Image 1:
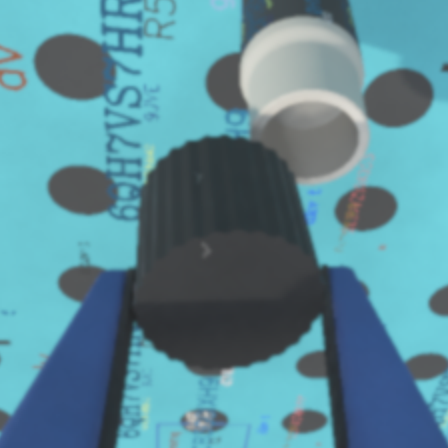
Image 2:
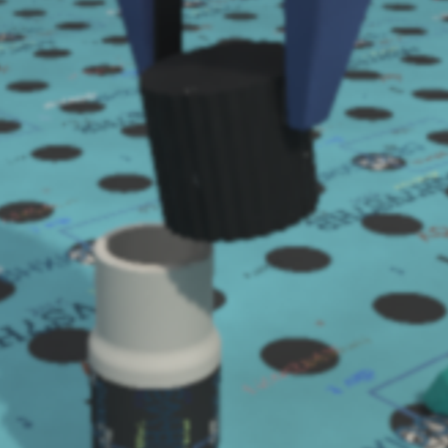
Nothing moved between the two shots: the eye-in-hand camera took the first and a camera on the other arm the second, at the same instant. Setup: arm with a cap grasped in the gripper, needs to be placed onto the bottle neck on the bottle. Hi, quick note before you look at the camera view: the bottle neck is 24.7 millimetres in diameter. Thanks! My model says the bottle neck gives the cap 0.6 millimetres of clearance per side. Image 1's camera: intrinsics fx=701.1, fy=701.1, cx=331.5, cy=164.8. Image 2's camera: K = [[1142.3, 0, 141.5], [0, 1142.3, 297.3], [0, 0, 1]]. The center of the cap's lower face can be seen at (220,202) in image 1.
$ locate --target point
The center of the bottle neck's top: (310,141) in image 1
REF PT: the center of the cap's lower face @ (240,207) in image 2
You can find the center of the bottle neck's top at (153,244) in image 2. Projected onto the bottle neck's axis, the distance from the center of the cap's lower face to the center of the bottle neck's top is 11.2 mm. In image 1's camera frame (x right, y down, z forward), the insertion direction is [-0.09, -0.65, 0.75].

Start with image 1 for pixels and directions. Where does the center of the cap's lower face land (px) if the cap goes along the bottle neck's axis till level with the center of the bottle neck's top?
(222,164)

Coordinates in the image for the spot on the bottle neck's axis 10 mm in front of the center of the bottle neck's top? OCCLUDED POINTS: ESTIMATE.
(313,174)

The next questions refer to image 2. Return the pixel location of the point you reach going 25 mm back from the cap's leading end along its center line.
(222,84)

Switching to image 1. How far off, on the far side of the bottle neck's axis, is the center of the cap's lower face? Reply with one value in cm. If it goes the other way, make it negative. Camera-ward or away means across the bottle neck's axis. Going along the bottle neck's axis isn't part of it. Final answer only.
0.54

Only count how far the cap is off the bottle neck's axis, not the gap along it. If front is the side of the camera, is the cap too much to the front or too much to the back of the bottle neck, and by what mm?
Too much to the back, 5.4 mm.

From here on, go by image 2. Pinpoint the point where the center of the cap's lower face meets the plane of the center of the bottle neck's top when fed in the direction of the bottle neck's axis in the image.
(239,260)

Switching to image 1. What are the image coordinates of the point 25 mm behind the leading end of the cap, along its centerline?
(230,290)

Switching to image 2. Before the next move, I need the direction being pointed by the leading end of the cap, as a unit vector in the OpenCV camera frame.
[0.17, 0.87, 0.46]

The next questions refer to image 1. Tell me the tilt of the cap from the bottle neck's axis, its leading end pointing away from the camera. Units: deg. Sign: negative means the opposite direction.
7

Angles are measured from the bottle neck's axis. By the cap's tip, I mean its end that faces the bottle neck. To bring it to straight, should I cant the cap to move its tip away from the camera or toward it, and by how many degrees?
Tip toward the camera, 7°

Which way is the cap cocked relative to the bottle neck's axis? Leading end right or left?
Left

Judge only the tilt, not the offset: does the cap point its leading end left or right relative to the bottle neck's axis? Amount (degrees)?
Left, 6°

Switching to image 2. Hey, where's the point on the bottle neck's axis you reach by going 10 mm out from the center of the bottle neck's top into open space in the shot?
(153,198)

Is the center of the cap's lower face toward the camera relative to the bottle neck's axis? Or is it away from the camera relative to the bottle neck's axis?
Toward
